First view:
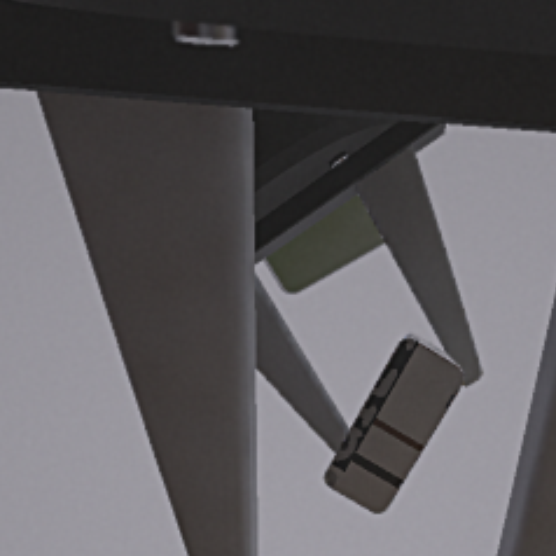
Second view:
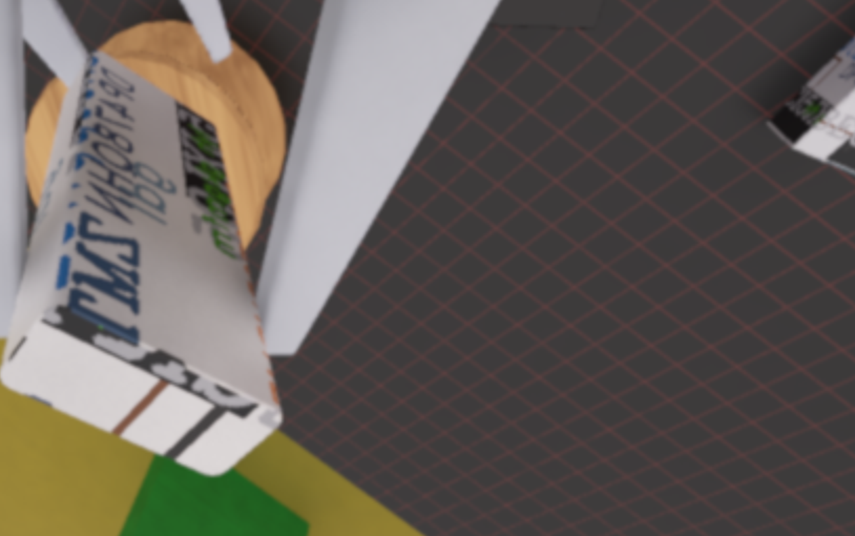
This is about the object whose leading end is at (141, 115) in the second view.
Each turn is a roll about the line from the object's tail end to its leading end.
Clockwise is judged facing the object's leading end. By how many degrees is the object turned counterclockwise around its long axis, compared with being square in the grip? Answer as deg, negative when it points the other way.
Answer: 29
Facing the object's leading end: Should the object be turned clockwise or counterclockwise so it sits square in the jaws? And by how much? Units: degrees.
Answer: 29 degrees clockwise
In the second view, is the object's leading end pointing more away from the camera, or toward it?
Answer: Away
